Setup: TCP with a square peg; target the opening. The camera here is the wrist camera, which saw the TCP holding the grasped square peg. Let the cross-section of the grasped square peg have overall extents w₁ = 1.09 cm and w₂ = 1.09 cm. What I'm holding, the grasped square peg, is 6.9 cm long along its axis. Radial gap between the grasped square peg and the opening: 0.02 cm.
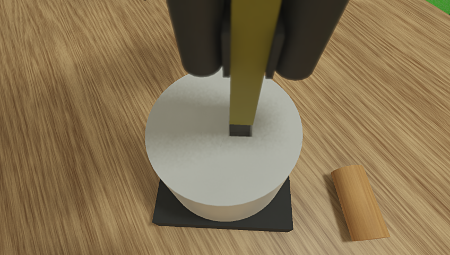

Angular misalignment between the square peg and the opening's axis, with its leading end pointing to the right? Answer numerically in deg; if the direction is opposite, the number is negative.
-1.2
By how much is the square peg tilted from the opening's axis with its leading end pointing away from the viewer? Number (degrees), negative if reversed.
+3.9
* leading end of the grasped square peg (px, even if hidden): [241, 114]
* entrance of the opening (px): [240, 125]
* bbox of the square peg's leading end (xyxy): [230, 105, 251, 124]
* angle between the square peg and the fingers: 0.0°
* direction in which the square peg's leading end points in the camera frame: [0.01, 0.42, 0.91]
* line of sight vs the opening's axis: 29.0°
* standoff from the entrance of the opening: 9 mm
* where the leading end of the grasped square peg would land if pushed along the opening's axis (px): [240, 124]
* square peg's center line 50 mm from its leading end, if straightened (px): [247, 26]
